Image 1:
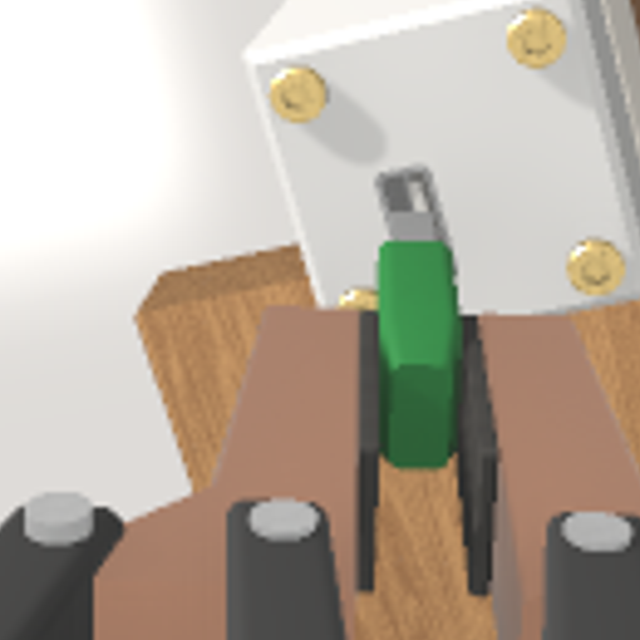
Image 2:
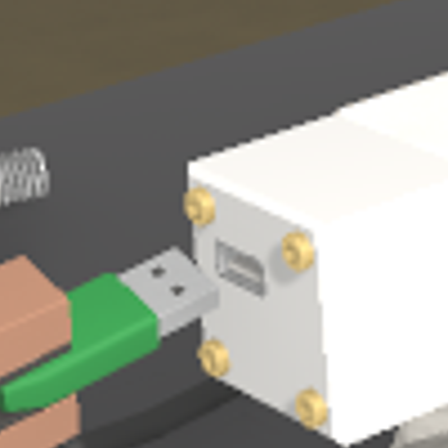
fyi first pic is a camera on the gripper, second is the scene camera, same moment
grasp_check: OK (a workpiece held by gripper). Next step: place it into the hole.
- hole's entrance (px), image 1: [416, 226]
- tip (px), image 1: [410, 263]
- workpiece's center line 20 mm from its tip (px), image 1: [414, 334]
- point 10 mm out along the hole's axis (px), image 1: [405, 258]
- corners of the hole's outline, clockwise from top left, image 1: [380, 179], [423, 170], [452, 272], [409, 281]
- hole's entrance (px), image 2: [240, 268]
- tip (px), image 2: [198, 276]
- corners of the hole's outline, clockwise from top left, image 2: [216, 243], [261, 264], [263, 294], [219, 272]
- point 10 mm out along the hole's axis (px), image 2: [187, 287]
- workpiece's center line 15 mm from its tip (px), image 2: [119, 317]
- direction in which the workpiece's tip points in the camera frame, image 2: [0.73, -0.37, 0.57]
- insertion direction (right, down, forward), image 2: [0.73, -0.24, 0.63]
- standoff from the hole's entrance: 6.8 mm
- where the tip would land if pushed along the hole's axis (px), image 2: [233, 263]
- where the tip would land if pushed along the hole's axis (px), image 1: [417, 241]
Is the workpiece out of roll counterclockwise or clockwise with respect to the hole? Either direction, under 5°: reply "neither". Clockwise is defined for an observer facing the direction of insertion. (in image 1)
clockwise
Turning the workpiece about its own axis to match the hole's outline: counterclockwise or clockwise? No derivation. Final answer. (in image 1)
counterclockwise
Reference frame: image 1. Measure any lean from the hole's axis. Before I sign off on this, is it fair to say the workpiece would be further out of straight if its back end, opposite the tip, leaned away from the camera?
No
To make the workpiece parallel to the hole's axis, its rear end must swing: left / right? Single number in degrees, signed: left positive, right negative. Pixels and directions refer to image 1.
7.3
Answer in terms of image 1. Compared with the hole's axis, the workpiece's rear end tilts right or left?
right
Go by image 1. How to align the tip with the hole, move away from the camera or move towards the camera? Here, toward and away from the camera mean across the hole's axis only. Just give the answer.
towards
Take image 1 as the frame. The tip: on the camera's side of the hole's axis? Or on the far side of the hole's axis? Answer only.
far side
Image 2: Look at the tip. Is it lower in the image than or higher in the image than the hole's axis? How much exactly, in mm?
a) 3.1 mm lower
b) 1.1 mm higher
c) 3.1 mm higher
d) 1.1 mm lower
b
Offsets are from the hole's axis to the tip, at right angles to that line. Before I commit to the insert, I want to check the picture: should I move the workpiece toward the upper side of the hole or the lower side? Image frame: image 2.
Move it toward the lower side in the picture.
